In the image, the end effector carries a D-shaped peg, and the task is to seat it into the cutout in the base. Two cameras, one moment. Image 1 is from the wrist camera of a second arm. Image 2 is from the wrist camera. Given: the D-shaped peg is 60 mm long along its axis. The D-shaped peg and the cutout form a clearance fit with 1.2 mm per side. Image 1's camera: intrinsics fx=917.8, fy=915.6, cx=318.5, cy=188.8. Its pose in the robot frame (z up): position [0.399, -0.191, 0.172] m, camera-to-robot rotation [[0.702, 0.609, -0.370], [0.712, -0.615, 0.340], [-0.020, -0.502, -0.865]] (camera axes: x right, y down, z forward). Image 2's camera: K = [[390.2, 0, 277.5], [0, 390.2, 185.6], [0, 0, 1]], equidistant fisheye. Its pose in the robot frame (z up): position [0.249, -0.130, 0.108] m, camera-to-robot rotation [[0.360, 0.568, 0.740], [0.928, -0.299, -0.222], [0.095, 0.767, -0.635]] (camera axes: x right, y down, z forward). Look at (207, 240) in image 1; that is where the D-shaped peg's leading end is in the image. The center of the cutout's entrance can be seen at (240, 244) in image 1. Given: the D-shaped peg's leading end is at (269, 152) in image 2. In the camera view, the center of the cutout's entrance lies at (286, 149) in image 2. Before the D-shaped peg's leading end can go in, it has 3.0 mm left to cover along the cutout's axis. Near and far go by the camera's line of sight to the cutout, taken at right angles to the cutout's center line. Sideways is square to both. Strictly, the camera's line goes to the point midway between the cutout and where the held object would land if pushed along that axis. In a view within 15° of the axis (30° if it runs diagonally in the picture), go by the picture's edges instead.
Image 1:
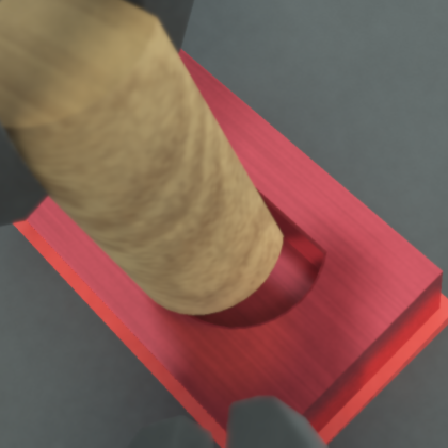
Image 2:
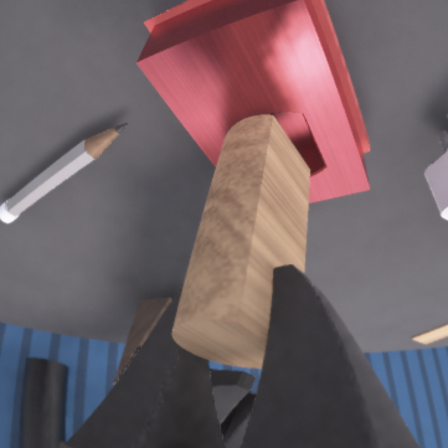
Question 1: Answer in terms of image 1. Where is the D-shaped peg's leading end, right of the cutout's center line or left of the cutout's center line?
Left
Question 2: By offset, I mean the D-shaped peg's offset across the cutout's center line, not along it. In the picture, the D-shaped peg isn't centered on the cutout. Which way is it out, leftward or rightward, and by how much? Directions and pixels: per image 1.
Leftward, 5.0 mm
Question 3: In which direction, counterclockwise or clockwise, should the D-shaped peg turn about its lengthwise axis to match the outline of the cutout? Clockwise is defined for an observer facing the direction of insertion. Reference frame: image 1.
Clockwise
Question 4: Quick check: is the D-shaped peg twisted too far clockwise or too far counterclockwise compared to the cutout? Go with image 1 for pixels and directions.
counterclockwise
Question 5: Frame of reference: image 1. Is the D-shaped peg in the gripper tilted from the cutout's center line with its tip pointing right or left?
Right
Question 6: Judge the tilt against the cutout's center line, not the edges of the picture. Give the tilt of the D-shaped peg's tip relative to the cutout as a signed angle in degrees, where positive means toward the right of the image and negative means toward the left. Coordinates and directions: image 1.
+5°
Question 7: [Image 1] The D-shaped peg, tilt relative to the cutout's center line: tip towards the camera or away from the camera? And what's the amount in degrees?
6 degrees towards
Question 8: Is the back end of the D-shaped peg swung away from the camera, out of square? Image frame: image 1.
Yes
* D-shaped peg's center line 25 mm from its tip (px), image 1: (155, 172)
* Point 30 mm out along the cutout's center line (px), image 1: (206, 169)
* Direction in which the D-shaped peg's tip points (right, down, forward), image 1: [0.22, 0.48, 0.85]
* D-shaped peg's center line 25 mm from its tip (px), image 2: (258, 217)
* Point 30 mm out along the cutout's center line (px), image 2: (287, 233)
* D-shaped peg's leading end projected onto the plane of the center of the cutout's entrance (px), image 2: (269, 145)
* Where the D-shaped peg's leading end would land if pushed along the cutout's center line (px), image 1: (210, 247)
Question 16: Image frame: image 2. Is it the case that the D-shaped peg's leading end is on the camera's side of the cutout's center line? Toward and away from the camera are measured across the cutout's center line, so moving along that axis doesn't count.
Yes
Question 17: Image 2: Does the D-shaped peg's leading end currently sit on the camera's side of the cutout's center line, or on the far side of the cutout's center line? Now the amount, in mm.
2.0 mm to the camera's side
